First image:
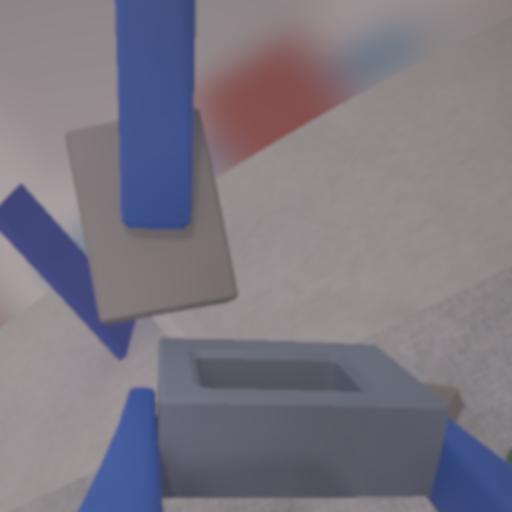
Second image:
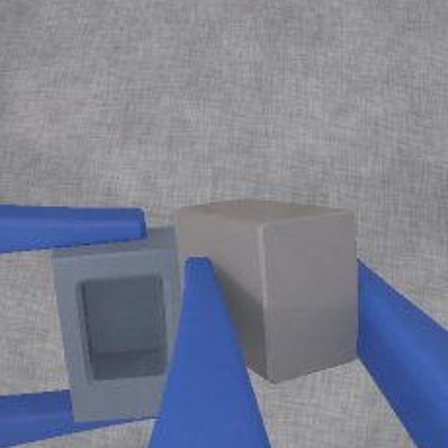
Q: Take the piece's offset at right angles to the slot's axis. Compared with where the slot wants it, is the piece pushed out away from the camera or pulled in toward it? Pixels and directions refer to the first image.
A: Pushed out

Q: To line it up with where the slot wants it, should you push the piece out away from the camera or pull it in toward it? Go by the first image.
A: Pull in

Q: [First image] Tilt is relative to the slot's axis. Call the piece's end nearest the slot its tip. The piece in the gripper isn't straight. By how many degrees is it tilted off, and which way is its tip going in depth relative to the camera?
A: 13°, tip toward the camera

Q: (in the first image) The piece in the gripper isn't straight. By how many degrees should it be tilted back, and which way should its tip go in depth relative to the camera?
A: 13°, tip away from the camera

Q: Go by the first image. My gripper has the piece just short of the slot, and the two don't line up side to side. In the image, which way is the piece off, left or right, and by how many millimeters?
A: Left, 24.8 mm

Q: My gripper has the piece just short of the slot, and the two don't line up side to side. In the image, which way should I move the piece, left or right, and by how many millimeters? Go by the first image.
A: Right, 24.8 mm

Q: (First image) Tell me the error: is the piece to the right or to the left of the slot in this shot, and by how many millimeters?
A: To the left, 24.8 millimeters

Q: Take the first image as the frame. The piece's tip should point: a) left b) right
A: a
